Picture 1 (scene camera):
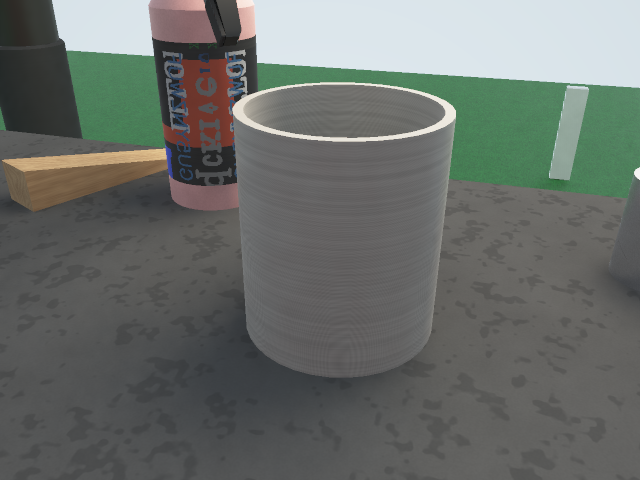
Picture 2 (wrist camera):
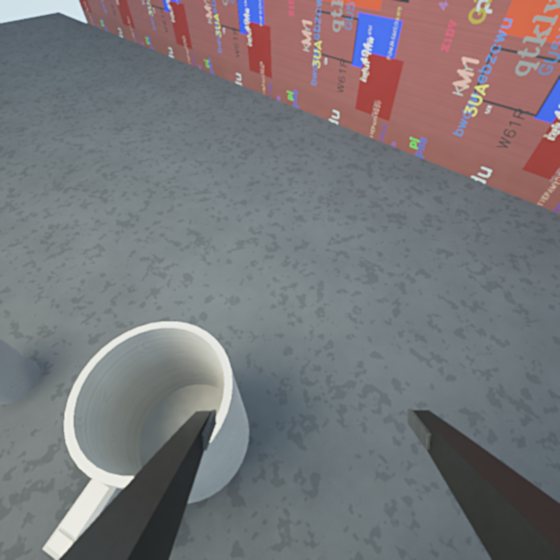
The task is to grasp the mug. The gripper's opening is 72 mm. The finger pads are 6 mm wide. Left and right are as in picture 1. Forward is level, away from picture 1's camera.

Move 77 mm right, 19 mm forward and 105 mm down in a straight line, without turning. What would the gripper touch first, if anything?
The mug
